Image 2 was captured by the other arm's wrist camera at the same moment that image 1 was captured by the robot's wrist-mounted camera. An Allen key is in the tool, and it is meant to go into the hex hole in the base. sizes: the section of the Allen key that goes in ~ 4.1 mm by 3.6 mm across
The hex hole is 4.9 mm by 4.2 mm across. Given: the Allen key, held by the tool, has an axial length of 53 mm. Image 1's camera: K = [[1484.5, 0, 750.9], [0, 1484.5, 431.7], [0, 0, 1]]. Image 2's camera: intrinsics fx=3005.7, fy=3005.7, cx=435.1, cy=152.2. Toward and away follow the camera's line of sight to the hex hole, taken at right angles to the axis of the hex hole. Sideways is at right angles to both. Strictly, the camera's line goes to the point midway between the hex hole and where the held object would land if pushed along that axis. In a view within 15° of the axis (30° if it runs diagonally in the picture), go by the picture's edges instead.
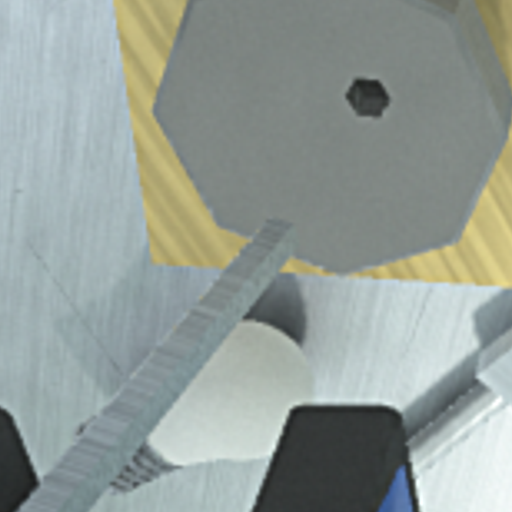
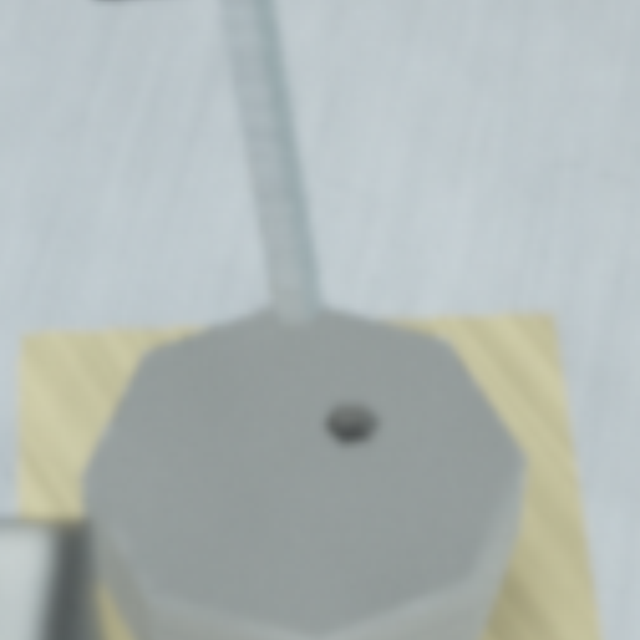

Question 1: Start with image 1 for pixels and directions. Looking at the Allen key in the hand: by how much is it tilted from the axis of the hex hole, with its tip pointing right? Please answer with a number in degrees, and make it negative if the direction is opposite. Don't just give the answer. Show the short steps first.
Tip at (280, 235)
30 mm back along its center line: (148, 395)
If it were straight, that would be at (198, 416)
The difference has a component of 54.9 px left
At about 13.72 px/mm, that's 54.9 / 13.72 = 4.0 mm
Its tail end leans asin(4.0 / 30) = 8° that way, so its tip points right
Final answer: 8
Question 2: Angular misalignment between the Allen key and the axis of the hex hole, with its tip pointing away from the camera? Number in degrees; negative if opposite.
0
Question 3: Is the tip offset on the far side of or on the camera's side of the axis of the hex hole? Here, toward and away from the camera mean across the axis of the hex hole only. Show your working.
Image 1: tip at (280, 235), hex hole at (368, 98)
Image 2: tip at (299, 307), hex hole at (352, 423)
Let g be the gap along the axis, d the offset away from image 1's camera, and s the offset to the right in image 1
s ≈ -2.4 mm
In image 1 it looks 15.2 mm out along the axis: 0.43 g + 0.9 d + 0.02 s = 15.2
In image 2 it looks 8.7 mm out along the axis: 0.62 g - 0.74 d - 0.25 s = 8.7
Solving: g = 21.2 mm, d = 6.8 mm
Final answer: Far side
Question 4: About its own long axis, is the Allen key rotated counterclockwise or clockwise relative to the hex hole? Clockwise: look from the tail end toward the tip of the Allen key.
Clockwise
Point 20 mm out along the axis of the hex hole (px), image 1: (332, 182)
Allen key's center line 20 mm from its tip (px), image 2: (267, 120)
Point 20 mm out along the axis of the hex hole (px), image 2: (357, 265)
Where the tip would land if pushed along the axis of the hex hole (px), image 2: (296, 476)
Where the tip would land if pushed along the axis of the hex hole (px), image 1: (323, 141)
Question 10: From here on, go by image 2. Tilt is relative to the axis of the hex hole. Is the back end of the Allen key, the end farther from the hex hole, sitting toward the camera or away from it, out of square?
Away from it
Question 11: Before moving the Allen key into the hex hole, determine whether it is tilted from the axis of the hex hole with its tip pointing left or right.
Right
